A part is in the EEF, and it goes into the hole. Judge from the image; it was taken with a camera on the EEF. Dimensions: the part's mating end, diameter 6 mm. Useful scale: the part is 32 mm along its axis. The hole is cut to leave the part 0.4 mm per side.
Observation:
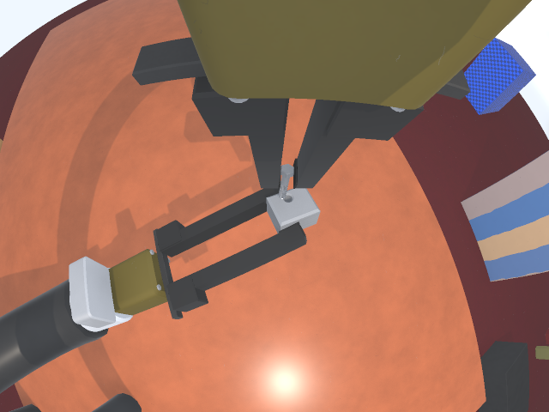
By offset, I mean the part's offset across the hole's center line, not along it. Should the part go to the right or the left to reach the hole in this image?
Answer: The right

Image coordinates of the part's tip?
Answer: (282, 196)

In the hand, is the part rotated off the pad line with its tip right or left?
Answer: left

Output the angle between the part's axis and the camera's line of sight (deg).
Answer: 38 deg

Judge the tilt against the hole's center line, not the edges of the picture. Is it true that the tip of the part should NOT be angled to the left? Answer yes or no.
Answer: yes

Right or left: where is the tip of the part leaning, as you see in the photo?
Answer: left

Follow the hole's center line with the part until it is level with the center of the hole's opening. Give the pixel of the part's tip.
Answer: (281, 198)

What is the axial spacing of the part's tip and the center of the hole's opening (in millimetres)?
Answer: 3 mm

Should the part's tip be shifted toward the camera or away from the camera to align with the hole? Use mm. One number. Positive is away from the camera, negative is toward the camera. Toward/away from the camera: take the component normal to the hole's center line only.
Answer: 1

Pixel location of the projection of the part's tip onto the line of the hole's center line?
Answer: (288, 195)
